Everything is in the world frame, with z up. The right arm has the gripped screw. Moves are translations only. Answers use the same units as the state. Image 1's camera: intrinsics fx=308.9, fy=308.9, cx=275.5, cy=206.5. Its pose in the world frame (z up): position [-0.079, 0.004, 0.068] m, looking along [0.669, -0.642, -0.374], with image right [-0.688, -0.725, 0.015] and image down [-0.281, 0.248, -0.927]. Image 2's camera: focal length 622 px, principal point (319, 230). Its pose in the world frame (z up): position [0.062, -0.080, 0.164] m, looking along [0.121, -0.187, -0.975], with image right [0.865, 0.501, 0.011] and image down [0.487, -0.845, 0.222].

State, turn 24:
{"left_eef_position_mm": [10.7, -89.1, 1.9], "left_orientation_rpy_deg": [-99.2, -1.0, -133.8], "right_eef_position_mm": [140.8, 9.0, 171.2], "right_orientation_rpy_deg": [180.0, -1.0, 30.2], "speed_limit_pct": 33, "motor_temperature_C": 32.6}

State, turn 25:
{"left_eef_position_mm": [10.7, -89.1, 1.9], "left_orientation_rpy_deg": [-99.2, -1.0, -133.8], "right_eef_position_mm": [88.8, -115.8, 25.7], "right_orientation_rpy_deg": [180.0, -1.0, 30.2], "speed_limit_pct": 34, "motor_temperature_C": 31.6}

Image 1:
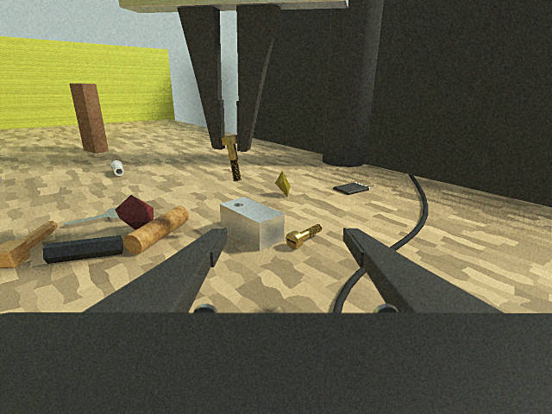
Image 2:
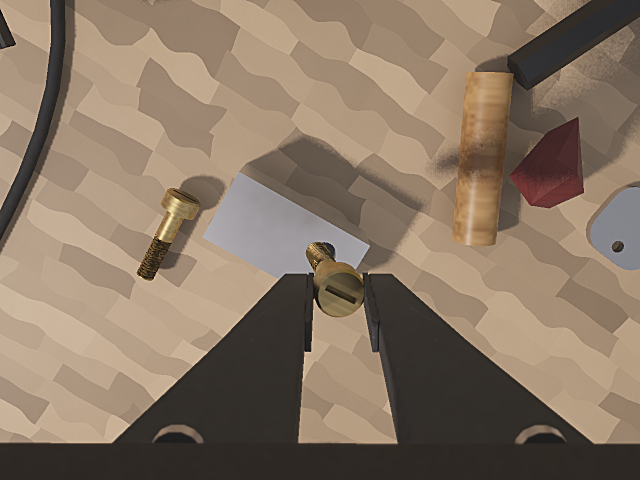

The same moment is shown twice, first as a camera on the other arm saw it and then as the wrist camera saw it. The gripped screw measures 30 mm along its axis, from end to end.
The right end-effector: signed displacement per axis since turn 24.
[-52.0, -124.8, -145.5]
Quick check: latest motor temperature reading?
31.6 C
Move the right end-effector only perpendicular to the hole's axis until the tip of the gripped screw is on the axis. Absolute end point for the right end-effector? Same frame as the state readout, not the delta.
[93.8, -119.6, 25.7]
